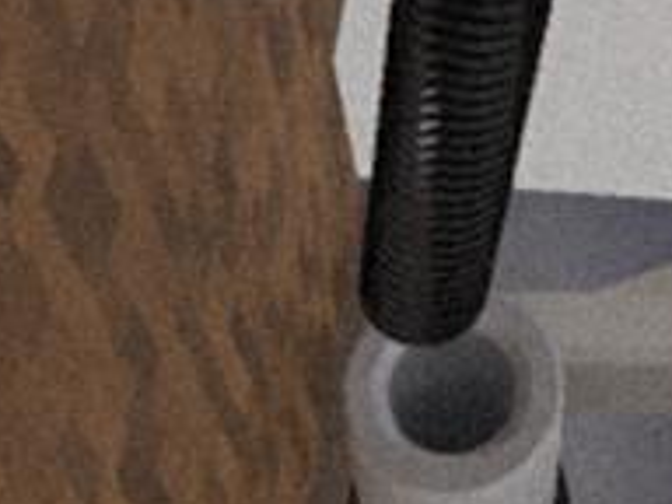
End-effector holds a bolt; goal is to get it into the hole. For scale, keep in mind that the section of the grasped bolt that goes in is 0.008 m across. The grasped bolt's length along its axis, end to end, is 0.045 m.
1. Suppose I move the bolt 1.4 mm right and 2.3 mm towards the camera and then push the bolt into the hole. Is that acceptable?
Not yet. Tilt the bolt's tail end 7 degrees left and 7 degrees towards the camera, pivoting on its tip. Then make that move, and push it straight in.

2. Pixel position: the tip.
(423,291)

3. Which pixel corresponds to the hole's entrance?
(452,385)

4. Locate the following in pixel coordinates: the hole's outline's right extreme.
(517,377)

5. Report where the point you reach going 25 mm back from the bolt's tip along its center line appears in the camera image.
(465,38)

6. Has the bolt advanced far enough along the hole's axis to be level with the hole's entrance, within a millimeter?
No

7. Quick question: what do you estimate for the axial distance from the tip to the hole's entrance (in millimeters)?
10.4 mm

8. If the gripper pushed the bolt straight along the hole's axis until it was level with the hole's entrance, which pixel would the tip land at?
(428,353)
